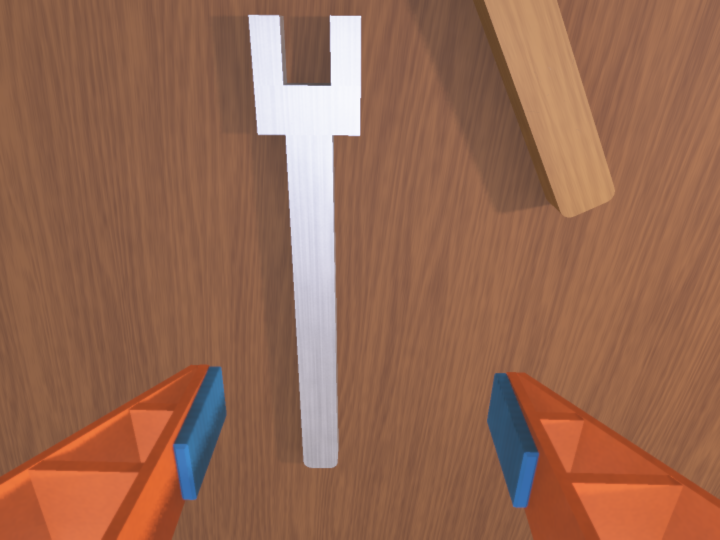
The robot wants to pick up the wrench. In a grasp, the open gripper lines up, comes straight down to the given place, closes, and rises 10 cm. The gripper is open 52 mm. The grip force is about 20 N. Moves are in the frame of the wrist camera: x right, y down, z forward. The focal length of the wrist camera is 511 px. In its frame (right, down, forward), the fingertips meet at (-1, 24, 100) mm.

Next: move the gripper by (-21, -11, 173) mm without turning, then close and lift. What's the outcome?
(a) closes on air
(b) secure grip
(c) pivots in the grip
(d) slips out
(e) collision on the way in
a

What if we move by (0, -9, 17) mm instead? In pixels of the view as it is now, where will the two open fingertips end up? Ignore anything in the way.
(244, 333) and (470, 339)

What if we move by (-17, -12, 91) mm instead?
(244, 302) and (383, 305)

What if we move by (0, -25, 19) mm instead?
(246, 265) and (468, 270)

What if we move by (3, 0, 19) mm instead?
(257, 371) and (480, 376)
